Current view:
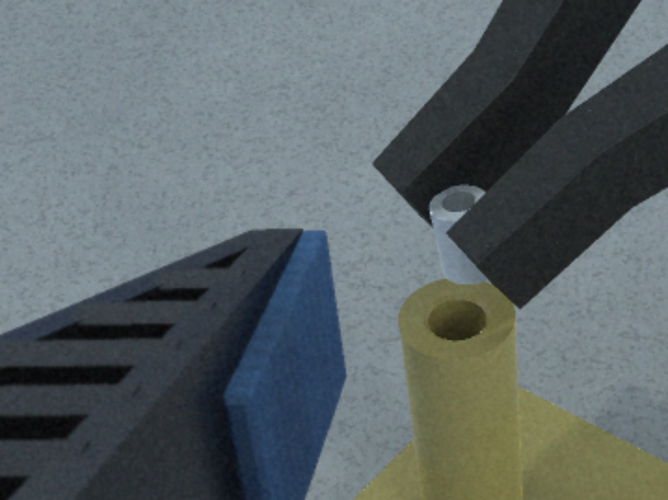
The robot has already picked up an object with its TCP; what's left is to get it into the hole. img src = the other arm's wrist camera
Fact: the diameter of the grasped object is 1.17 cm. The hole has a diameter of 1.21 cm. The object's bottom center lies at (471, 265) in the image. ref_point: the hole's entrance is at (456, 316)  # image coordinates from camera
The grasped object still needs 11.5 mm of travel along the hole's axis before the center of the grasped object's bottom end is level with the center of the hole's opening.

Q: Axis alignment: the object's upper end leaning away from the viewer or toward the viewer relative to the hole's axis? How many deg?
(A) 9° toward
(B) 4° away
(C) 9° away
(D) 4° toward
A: B

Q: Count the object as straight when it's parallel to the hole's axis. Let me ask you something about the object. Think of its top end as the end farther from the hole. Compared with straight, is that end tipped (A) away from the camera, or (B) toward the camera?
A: A

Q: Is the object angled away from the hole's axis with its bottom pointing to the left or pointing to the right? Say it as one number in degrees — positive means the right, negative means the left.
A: 6

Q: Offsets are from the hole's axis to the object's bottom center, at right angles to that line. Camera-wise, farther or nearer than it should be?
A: Farther

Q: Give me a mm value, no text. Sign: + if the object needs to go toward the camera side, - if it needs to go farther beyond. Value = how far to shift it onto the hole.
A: 3

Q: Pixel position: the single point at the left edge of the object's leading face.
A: (442, 270)

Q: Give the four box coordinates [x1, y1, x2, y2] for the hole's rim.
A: [427, 296, 486, 337]

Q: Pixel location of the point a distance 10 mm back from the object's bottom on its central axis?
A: (463, 226)

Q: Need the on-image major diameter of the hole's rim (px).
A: 59

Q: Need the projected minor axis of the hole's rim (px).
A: 40

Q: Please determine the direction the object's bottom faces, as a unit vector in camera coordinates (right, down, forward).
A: [0.09, 0.74, 0.67]

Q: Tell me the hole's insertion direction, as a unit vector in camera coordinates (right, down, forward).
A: [-0.01, 0.70, 0.71]

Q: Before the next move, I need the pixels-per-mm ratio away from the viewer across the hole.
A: 3.4

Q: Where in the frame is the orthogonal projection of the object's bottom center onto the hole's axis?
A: (453, 275)

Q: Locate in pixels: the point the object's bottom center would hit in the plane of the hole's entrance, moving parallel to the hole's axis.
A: (474, 306)

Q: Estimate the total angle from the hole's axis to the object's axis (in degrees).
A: 7
